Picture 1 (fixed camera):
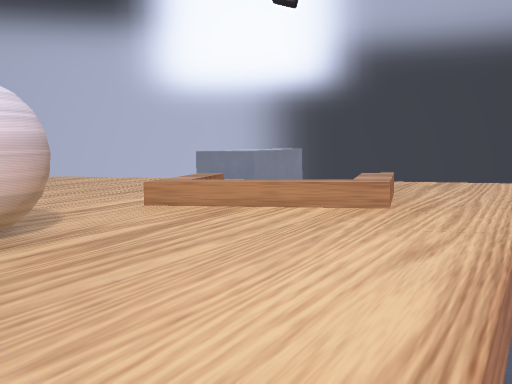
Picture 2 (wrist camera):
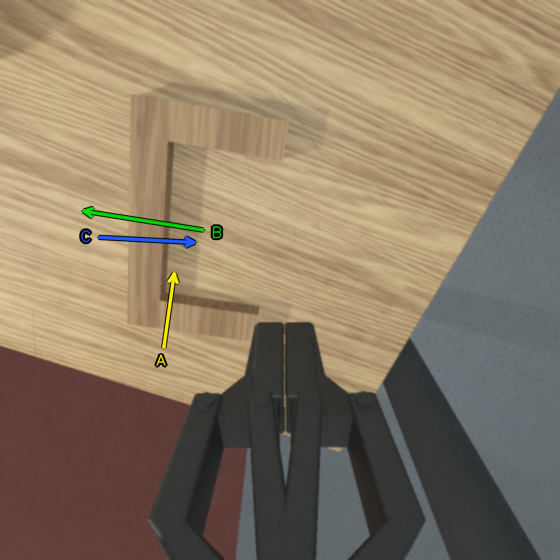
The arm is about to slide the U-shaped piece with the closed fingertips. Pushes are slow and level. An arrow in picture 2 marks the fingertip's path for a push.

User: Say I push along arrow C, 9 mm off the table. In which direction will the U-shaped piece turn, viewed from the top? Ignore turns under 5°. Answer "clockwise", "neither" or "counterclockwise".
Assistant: counterclockwise
